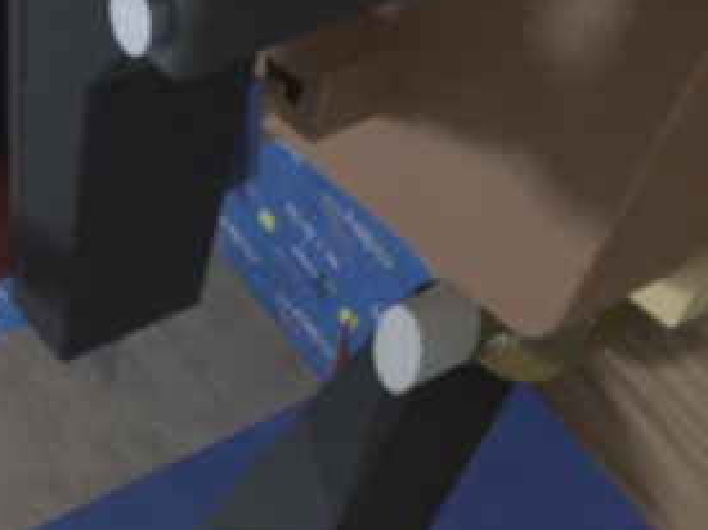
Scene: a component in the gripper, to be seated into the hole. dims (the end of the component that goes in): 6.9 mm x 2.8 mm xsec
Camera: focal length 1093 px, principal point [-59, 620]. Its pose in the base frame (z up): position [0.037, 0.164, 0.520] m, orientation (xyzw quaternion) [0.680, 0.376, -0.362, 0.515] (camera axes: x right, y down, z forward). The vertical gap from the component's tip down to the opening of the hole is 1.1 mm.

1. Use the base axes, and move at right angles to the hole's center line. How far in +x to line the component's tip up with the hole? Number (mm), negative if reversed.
0
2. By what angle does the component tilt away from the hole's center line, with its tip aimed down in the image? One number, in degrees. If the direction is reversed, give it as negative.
-3
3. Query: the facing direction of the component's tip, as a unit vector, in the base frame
[-0.06, -0.02, -1.00]
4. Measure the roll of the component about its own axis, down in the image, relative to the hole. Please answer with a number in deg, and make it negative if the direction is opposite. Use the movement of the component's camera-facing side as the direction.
-12
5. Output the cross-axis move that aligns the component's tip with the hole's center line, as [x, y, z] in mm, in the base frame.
[-0.1, 0.1, 0.0]
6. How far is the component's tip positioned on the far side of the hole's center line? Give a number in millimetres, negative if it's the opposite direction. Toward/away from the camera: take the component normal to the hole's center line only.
0
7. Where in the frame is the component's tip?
[274, 86]
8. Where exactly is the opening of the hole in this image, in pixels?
[282, 82]
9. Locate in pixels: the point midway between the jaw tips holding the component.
[45, 238]
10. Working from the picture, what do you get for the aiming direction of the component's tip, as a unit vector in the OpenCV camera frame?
[0.85, -0.48, 0.23]
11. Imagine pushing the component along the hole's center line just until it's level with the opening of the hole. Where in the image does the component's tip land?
[282, 83]
